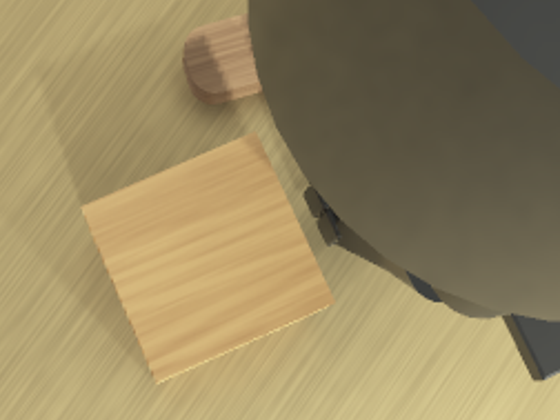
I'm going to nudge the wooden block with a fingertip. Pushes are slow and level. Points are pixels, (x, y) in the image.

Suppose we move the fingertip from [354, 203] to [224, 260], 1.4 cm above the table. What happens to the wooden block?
It slides along with almost no turn.
